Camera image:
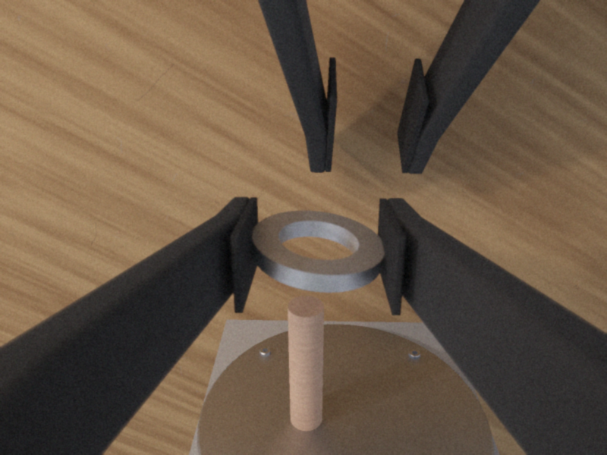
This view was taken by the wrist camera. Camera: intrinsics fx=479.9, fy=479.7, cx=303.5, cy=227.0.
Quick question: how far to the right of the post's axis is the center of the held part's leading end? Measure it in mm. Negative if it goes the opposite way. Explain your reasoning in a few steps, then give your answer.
Leading end at (316, 255), post at (305, 306)
Gap along the axis ≈ 23.2 mm
Pushed straight on, it lands at (315, 322)
Its miss has a component of 10.1 px to the right
Scale that way ≈ 3.26 px/mm
Offset = 10.1 / 3.26 = 3.1 mm
So: 3.1
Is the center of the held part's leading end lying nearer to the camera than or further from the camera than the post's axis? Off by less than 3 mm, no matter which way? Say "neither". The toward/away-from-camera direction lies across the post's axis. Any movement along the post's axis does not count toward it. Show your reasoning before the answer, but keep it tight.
Leading end at (316, 255), post at (305, 306)
Gap along the axis ≈ 23.2 mm
Pushed straight on, it lands at (315, 322)
Its miss has a component of 16.5 px nearer to the camera
Scale that way ≈ 2.01 px/mm
Offset = 16.5 / 2.01 = 8.2 mm
So: nearer
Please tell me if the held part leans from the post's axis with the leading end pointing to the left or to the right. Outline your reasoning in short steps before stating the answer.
Leading end at (316, 255)
10 mm back along its center line: (321, 223)
If it were straight, that would be at (316, 223)
The difference has a component of 4.3 px to the right
At about 3.74 px/mm, that's 4.3 / 3.74 = 1.1 mm
Its rear end leans asin(1.1 / 10) = 6° that way, so its leading end points to the left
So: left
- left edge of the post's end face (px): (287, 306)
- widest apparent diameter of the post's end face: 36 px
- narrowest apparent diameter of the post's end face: 22 px
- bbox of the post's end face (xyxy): [287, 295, 323, 317]
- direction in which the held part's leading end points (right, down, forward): [-0.11, 0.89, 0.45]
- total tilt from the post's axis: 7°
